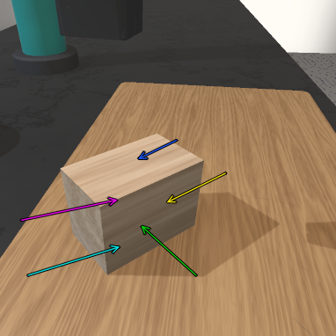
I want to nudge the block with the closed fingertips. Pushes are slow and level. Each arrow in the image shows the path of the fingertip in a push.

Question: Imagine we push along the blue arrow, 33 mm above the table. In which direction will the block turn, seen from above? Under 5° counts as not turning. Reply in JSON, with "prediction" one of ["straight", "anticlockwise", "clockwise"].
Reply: {"prediction": "anticlockwise"}
